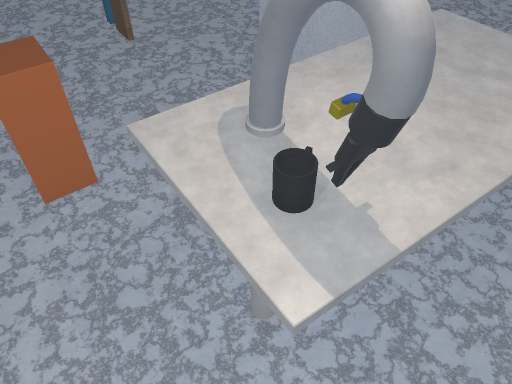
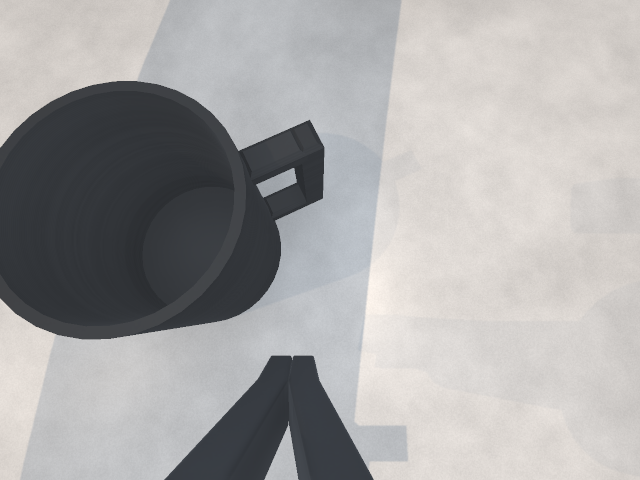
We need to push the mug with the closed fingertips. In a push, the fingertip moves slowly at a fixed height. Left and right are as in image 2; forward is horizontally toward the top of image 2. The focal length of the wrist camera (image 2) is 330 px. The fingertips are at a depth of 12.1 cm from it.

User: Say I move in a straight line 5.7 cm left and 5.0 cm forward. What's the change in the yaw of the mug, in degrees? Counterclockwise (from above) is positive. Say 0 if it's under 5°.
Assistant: -32

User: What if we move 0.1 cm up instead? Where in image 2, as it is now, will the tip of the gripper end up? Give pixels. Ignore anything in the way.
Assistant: (292, 378)

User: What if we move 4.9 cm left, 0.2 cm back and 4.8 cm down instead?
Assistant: (203, 360)

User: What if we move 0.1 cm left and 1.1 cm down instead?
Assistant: (292, 372)
